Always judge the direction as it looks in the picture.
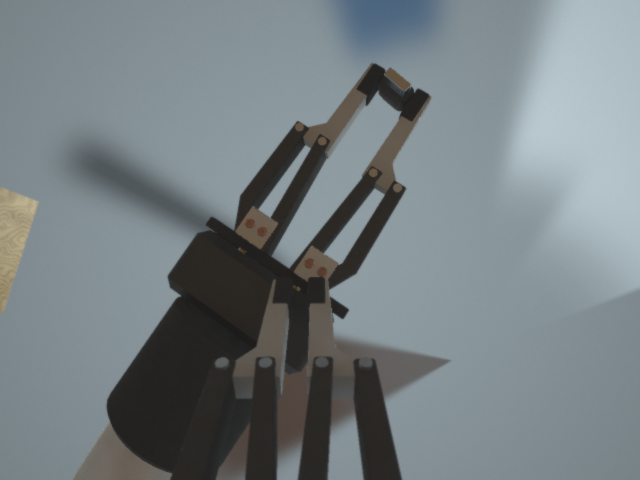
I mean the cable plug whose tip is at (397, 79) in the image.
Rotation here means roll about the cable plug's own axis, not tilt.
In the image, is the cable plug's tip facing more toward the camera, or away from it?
toward
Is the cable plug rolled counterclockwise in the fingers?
no
